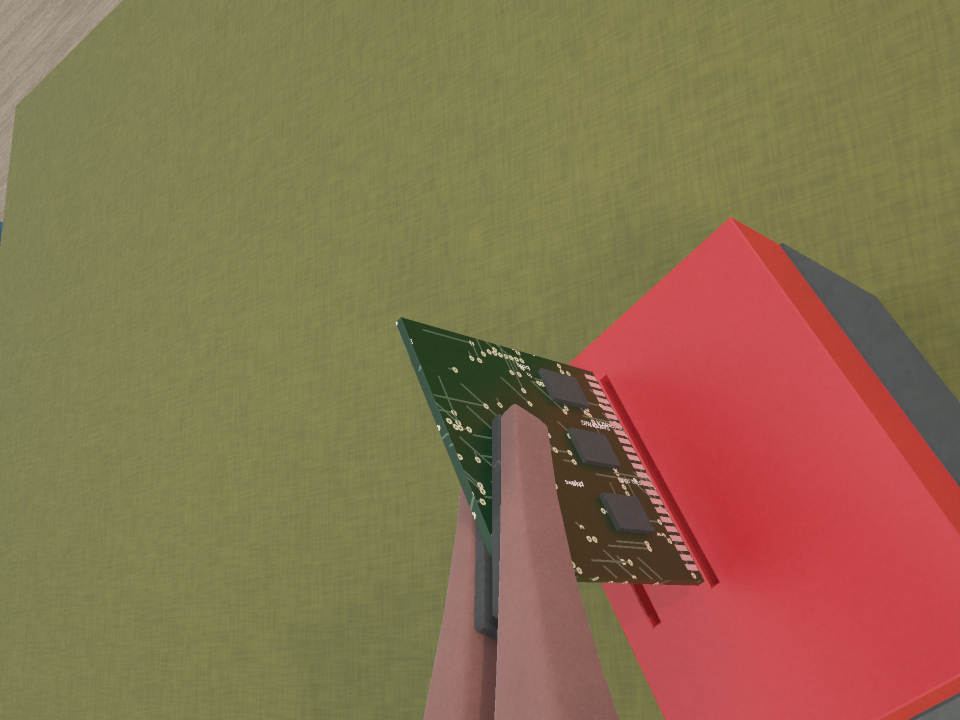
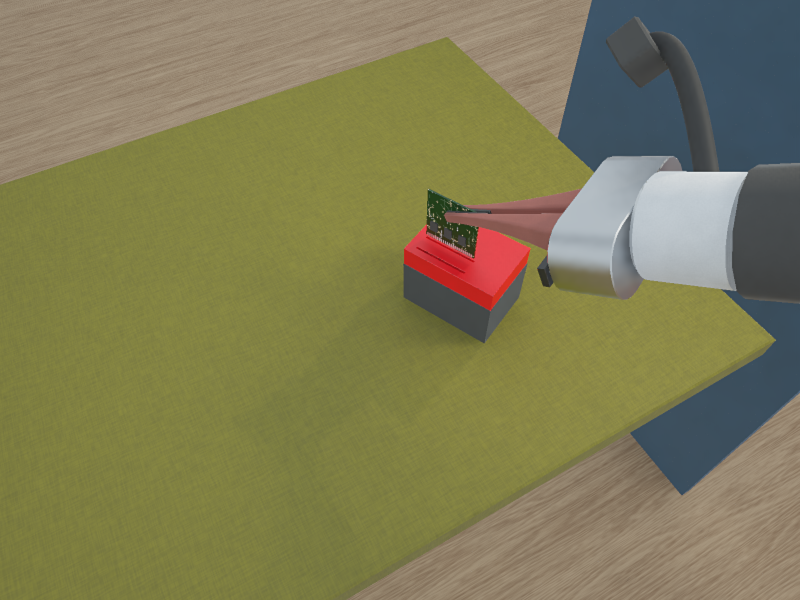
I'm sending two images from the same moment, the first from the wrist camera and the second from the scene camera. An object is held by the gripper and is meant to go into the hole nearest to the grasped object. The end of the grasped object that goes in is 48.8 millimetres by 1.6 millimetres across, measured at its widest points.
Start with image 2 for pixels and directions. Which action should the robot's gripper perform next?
It's lined up and straight, so push it straight in.
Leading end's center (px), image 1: (642, 471)
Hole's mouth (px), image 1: (654, 473)
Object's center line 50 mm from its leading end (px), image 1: (460, 439)
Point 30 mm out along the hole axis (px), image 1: (558, 456)
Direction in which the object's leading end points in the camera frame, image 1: [0.69, 0.18, 0.70]
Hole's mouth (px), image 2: (449, 248)
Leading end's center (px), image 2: (450, 245)
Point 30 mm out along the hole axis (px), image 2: (451, 225)
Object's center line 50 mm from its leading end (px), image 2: (453, 204)
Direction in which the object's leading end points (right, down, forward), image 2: [0.02, 0.58, 0.81]
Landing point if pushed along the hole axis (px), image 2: (449, 249)
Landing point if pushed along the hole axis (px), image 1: (654, 473)
